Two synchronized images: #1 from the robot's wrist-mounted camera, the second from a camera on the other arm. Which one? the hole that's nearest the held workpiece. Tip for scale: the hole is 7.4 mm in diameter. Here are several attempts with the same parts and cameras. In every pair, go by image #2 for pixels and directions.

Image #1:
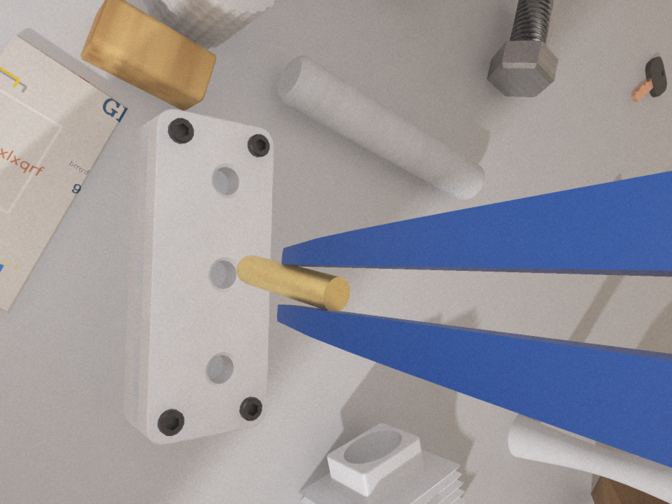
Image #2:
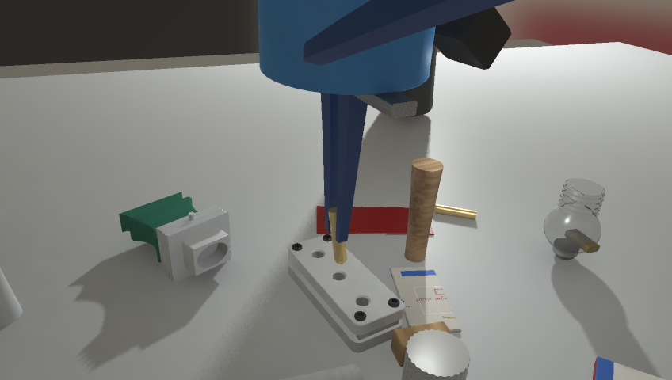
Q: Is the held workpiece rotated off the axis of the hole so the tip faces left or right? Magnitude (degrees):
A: Right, 9 deg
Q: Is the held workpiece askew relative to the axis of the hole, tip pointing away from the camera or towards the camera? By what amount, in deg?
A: Towards, 4 deg

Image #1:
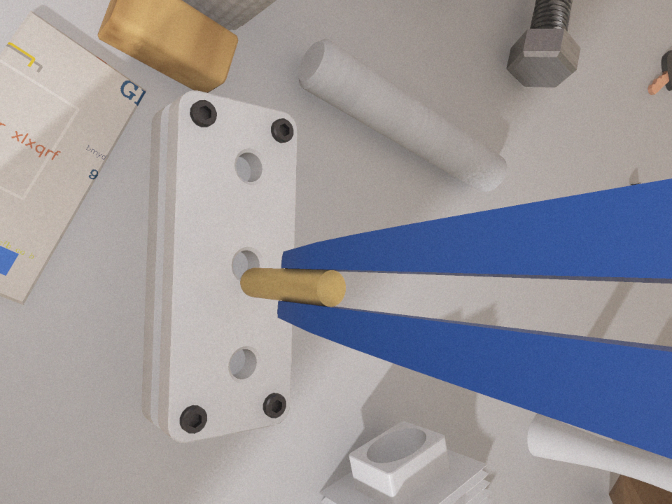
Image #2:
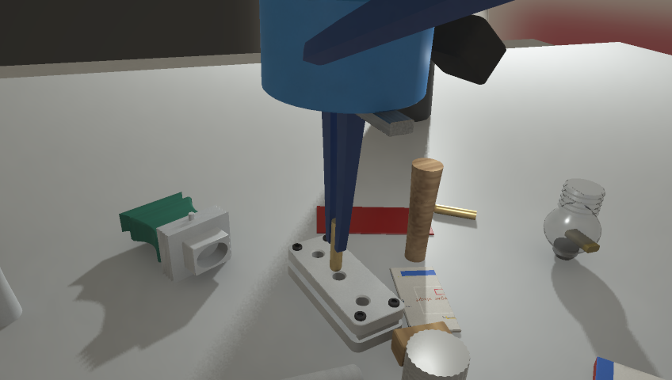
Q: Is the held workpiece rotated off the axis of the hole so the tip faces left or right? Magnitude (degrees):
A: 0 deg
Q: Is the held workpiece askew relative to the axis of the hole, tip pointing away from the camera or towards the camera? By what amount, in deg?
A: 0 deg

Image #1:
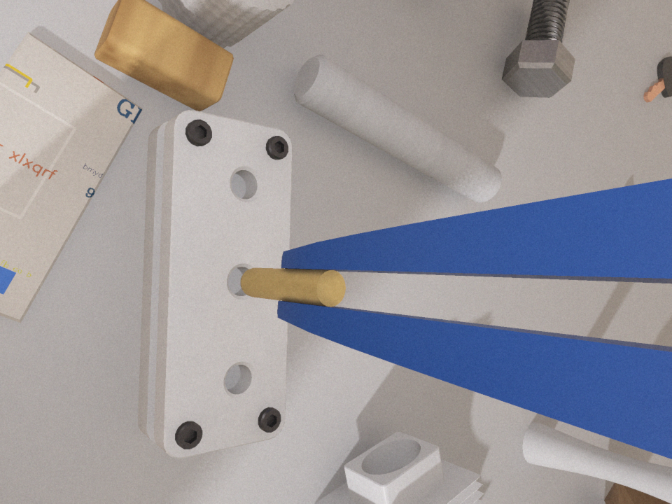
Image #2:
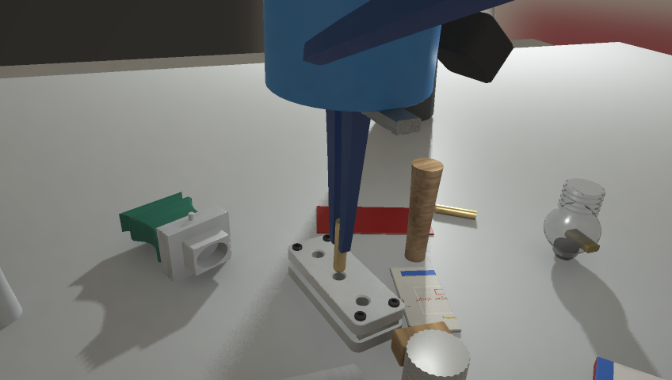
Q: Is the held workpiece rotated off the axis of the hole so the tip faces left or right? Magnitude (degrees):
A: 0 deg
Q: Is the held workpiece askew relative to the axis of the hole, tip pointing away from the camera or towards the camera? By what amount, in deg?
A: 0 deg
